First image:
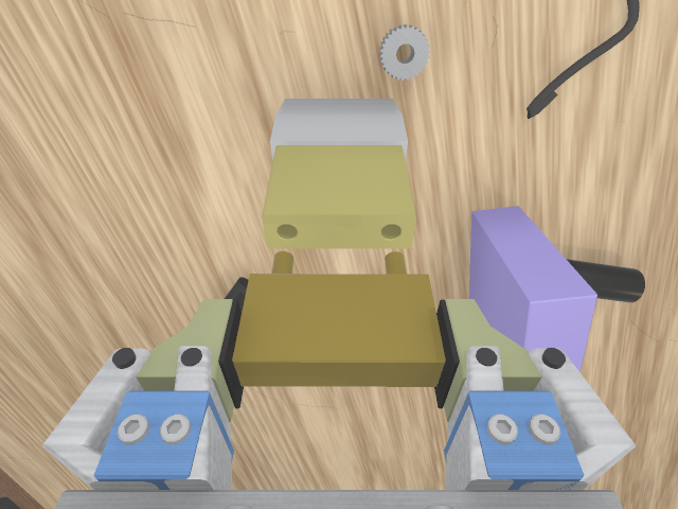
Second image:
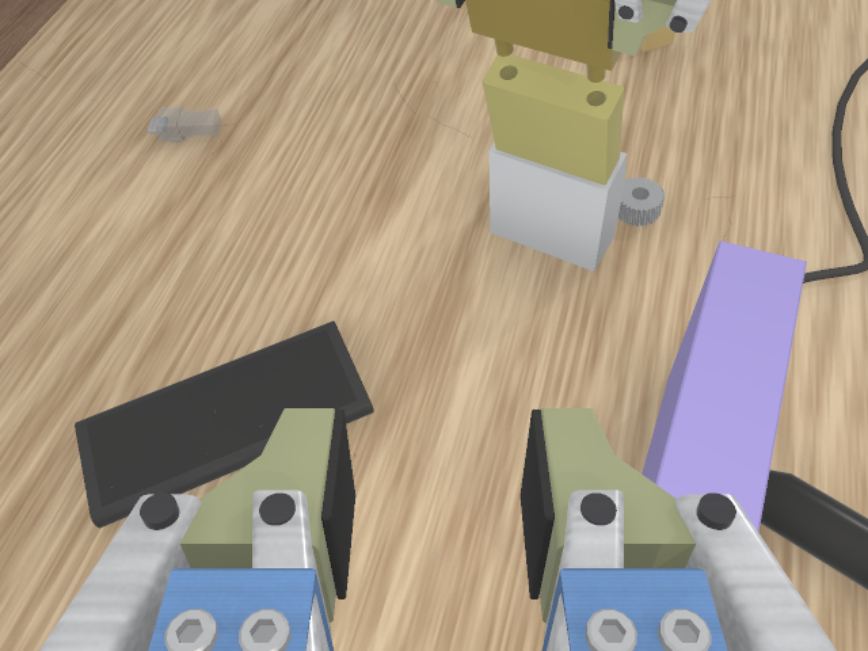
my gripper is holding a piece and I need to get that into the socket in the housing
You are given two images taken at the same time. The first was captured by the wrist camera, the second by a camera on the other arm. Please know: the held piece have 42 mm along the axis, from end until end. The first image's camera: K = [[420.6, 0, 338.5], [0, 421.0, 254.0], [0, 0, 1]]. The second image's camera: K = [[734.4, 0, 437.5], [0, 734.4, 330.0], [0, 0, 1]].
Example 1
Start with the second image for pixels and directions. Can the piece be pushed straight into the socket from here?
Yes. It's lined up and straight, so guide it straight in.
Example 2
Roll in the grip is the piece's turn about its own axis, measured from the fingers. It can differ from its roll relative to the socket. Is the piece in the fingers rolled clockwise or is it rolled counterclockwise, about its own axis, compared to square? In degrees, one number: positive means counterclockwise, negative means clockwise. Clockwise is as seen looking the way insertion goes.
0.0
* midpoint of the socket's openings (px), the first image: (339, 232)
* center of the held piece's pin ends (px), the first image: (339, 257)
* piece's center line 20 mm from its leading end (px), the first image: (339, 306)
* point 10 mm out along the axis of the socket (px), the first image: (339, 252)
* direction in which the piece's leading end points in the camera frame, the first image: [0.00, -0.71, 0.70]
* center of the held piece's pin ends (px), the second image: (549, 63)
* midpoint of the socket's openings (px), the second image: (551, 84)
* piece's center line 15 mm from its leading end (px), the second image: (547, 32)
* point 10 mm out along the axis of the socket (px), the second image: (550, 66)
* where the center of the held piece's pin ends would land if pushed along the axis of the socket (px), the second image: (551, 84)
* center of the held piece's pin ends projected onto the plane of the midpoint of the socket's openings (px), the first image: (339, 232)
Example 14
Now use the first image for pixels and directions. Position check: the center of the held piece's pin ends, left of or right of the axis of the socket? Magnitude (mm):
0.1 mm right
